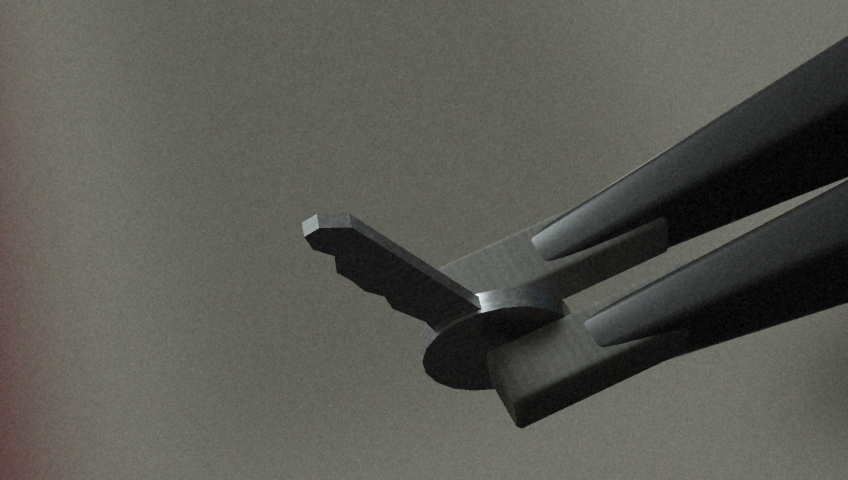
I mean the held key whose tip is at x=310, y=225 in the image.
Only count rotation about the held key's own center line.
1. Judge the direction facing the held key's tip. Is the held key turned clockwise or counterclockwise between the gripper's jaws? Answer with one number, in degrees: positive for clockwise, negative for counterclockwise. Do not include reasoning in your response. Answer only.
13

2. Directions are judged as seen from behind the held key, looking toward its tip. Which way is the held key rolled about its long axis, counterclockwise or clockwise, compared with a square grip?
counterclockwise

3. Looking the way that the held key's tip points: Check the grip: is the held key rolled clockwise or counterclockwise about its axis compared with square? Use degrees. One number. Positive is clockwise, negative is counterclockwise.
-13

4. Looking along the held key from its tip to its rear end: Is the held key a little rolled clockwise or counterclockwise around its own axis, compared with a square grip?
clockwise
